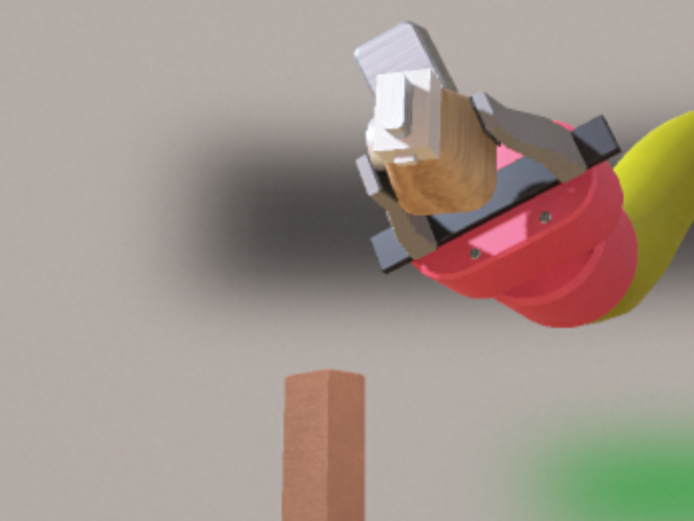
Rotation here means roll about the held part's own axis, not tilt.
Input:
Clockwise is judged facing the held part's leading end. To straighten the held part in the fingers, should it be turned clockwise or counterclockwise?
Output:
Counterclockwise
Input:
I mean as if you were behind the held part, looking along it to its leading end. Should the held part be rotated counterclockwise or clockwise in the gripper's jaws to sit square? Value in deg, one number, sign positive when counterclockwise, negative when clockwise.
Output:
-23
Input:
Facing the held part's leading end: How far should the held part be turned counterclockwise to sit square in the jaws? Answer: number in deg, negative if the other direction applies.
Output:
+23
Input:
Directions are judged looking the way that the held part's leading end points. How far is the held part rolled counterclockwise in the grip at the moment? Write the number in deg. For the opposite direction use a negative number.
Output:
+23
